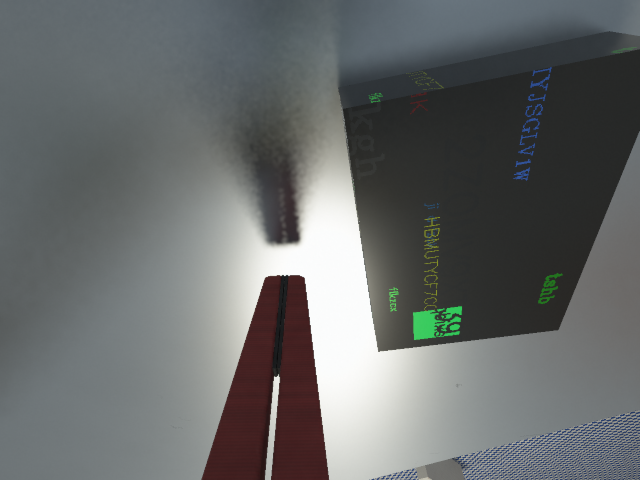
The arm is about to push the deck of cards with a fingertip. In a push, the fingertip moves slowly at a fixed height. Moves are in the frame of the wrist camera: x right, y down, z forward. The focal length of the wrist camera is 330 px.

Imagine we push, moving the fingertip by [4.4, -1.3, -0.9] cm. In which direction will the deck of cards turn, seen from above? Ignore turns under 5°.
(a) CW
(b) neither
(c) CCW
b

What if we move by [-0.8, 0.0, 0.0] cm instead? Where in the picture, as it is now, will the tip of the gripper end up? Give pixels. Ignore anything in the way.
[259, 279]

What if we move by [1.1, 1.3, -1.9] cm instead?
[321, 337]

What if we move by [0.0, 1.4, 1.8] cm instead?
[290, 310]
